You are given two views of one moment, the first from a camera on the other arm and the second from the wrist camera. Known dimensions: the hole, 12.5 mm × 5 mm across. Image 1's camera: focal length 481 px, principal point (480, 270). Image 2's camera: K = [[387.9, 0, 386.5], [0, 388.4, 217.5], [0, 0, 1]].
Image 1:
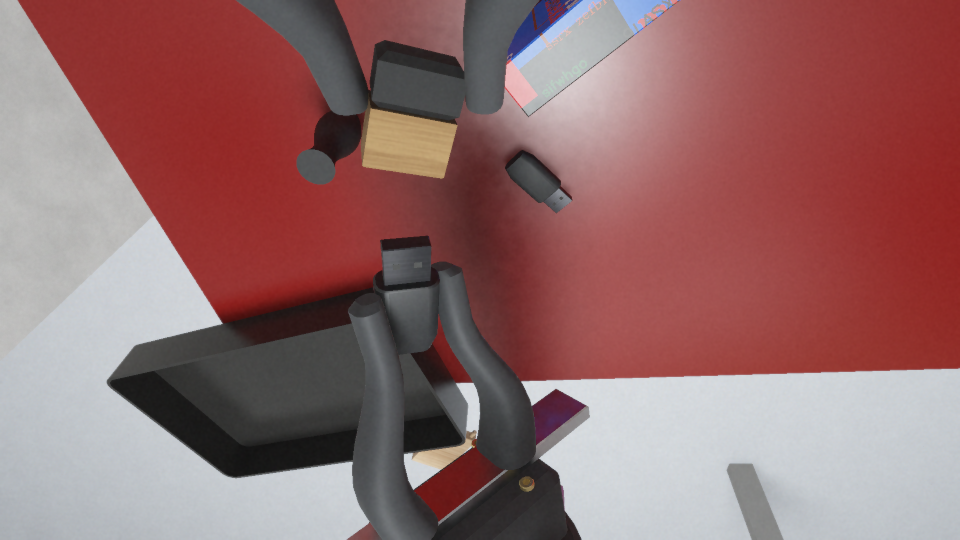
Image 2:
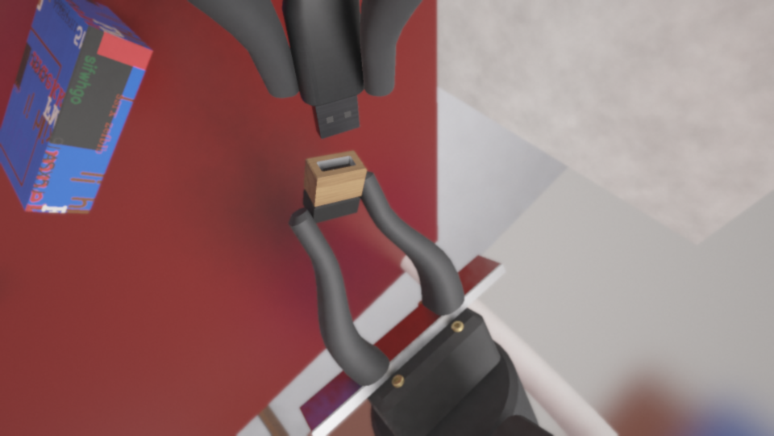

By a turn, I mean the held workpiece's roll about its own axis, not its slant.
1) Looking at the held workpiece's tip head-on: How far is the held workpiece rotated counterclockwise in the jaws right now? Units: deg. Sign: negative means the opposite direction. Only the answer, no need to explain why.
-25

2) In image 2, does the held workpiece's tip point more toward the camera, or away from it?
away

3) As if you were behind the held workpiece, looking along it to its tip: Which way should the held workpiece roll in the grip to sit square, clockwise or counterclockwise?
clockwise
